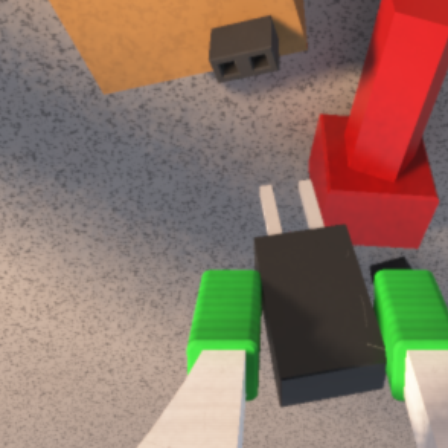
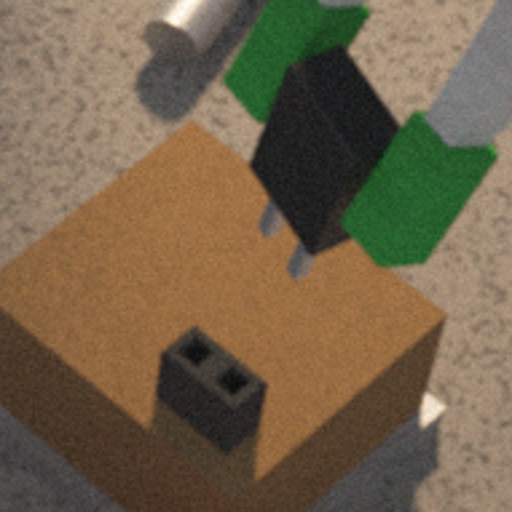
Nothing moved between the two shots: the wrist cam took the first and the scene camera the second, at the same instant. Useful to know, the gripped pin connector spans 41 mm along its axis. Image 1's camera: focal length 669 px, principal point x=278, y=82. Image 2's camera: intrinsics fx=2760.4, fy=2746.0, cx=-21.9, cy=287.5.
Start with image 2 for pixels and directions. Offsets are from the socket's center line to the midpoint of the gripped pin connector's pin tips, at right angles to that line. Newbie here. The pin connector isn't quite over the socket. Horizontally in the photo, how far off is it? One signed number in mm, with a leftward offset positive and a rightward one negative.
-7 mm
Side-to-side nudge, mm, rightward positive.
-7 mm
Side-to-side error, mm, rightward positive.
7 mm
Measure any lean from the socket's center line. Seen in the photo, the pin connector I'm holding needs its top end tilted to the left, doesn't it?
Yes
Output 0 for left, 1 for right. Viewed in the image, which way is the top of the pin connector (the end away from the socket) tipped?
1
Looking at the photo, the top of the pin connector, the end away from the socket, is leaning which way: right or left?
right
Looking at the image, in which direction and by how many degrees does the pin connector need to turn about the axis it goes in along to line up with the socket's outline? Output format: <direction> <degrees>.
counterclockwise 15
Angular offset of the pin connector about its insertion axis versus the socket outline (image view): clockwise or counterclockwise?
clockwise
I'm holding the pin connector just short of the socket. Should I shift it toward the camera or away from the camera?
I should shift it away from the camera.
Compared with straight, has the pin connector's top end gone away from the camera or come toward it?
Toward
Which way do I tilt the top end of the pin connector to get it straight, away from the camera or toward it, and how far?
Away from the camera, 6 degrees
